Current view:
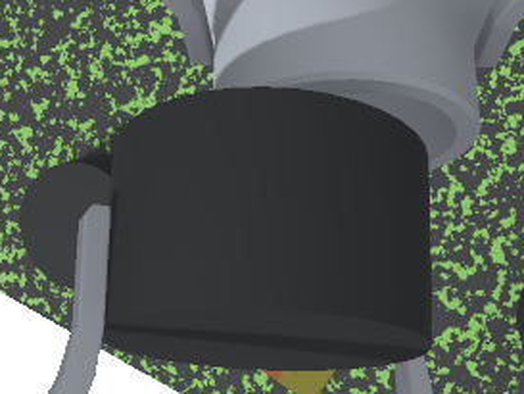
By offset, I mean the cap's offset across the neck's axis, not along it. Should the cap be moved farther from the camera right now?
Yes
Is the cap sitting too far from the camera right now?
No
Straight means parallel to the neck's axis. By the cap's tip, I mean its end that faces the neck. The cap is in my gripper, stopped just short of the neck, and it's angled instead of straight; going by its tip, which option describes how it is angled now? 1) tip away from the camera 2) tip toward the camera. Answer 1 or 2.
1
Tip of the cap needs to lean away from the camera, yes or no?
No
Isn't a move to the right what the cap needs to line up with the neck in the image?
Yes
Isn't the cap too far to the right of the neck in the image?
No
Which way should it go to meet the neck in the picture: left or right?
Right
